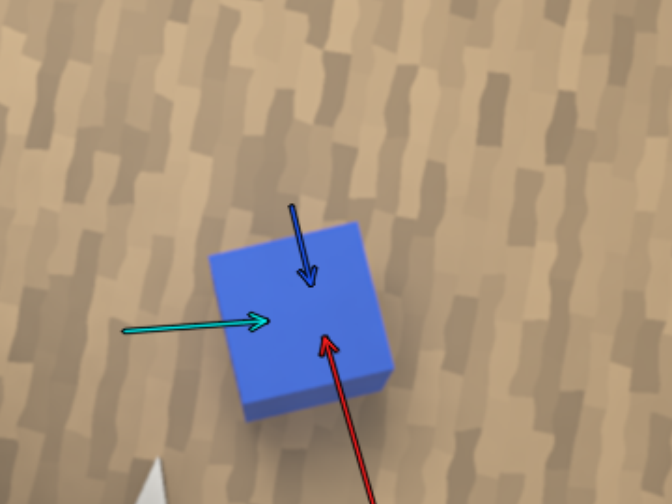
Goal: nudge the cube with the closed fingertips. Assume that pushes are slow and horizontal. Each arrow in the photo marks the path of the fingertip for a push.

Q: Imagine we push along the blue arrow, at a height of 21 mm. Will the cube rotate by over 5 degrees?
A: Yes.
